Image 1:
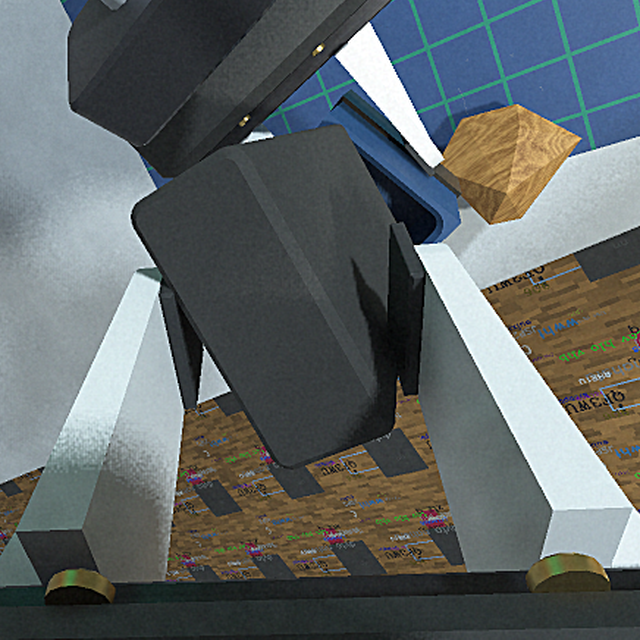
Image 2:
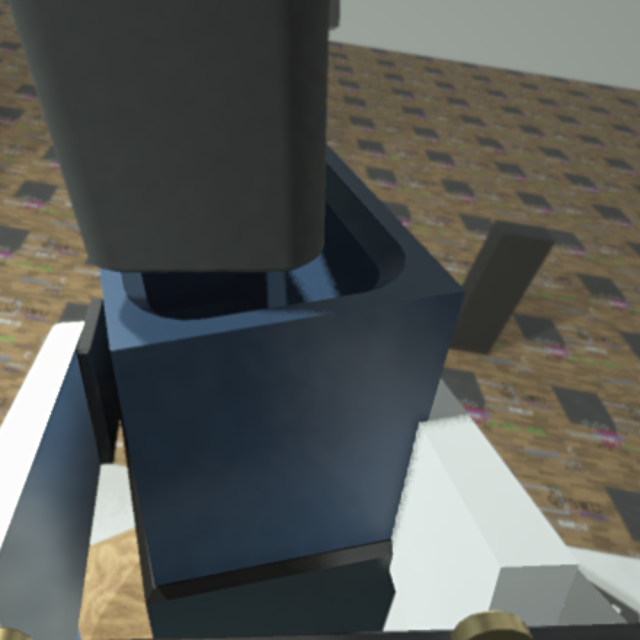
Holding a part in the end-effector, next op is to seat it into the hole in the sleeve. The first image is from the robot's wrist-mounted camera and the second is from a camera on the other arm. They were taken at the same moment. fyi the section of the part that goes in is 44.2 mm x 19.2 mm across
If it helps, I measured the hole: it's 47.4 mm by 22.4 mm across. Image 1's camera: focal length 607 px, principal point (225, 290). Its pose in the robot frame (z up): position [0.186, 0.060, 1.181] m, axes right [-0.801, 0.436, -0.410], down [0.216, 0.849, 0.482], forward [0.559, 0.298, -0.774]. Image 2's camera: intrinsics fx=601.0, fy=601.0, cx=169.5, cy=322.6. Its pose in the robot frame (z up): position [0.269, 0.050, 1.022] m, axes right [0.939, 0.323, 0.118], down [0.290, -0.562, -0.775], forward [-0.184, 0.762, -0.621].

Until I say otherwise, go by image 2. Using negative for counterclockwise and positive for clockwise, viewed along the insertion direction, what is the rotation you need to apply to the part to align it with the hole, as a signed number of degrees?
-20°
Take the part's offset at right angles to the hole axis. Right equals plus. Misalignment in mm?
1.4 mm
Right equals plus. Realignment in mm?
-1.4 mm
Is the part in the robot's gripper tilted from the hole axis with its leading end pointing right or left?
Right
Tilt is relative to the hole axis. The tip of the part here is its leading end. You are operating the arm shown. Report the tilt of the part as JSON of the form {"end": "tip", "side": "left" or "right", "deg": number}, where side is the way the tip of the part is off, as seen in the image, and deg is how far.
{"end": "tip", "side": "right", "deg": 4}
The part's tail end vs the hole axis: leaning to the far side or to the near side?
Near side
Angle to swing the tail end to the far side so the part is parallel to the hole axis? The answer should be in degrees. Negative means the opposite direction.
4
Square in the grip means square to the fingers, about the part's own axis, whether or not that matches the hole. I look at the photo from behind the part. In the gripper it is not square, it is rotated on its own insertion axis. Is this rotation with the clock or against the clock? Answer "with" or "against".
against
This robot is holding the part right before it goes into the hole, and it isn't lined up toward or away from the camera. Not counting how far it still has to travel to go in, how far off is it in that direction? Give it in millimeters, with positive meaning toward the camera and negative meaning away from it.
+5.6 mm
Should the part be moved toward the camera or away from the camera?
away from the camera
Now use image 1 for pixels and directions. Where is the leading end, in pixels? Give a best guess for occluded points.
(347, 196)
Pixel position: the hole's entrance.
(363, 203)
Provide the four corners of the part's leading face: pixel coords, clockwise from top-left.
(294, 153), (339, 126), (401, 240), (355, 263)
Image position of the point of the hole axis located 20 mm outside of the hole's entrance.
(357, 219)
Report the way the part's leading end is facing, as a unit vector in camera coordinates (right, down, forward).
[0.28, -0.28, 0.92]
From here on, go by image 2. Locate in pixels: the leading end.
(228, 146)
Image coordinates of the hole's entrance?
(217, 176)
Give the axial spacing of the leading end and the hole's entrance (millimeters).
6.1
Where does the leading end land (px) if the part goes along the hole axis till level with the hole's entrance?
(229, 198)
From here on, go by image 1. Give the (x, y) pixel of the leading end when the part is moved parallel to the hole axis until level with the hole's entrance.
(349, 192)
